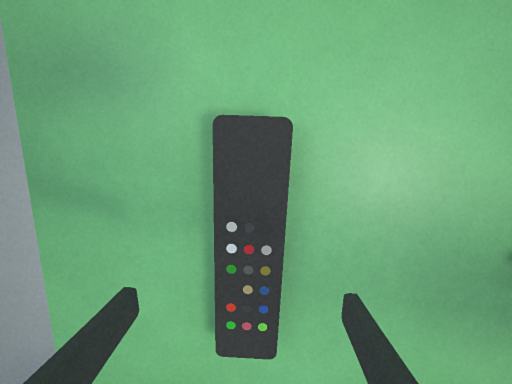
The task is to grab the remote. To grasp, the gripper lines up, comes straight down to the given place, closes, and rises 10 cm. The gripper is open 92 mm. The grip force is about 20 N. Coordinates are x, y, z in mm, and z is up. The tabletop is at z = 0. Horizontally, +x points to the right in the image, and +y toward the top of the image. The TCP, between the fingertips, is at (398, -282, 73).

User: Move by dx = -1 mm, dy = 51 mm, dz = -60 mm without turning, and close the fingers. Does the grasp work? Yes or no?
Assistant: Yes

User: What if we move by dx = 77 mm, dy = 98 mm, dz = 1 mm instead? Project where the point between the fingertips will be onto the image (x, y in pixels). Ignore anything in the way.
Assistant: (470, 56)
